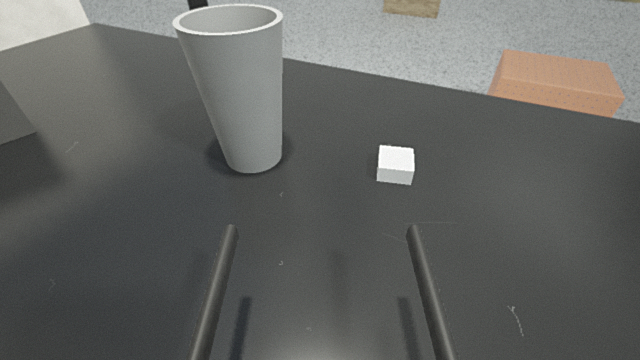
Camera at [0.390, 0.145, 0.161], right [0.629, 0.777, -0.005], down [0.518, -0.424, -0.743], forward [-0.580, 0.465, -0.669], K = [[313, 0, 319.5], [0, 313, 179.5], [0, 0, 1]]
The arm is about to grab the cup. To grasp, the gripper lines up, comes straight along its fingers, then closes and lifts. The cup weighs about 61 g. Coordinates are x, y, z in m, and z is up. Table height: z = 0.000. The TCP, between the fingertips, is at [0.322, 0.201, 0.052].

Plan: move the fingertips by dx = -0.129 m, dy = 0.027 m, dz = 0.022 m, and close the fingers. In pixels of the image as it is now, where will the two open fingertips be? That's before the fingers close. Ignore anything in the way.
[176, 73] and [286, 73]

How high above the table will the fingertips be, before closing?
0.074 m

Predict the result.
It's held firmly, and lifts cleanly.
